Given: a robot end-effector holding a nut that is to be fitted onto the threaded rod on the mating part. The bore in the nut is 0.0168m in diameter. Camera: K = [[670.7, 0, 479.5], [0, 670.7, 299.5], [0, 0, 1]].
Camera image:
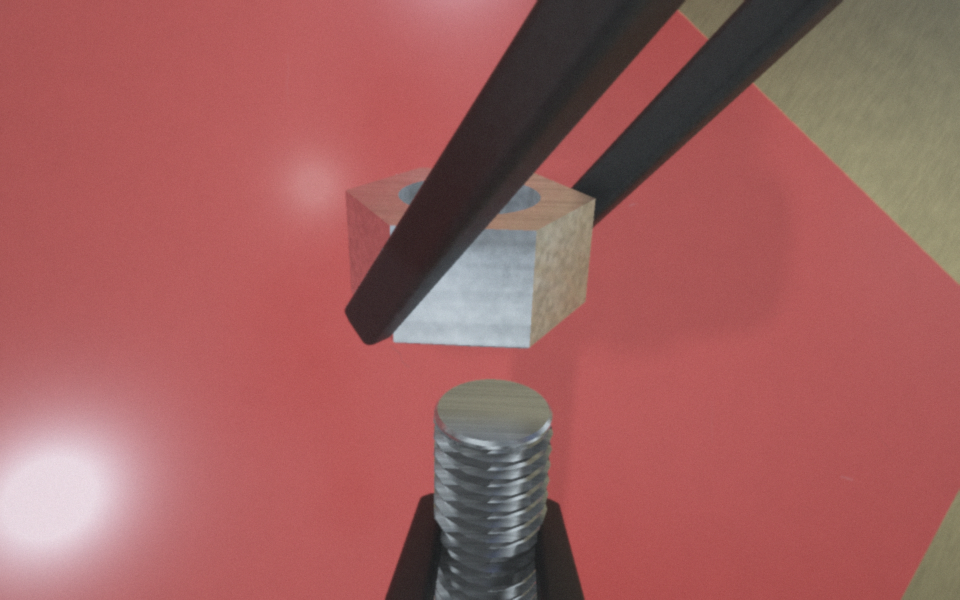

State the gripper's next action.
Move the nut 4 mm right and 4 mm to the near side. Then guide it straight on.
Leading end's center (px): (467, 299)
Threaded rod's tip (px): (493, 408)
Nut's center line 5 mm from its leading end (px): (468, 262)
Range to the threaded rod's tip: 8.8 cm
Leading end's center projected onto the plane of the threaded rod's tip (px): (466, 391)
